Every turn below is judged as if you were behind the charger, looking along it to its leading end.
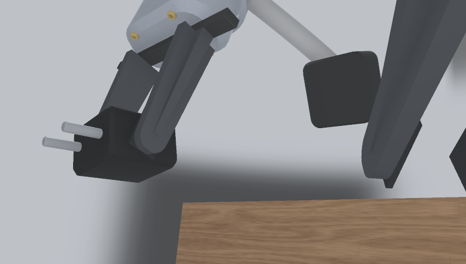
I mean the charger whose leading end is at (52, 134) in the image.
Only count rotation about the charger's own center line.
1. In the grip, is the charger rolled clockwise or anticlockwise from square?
clockwise
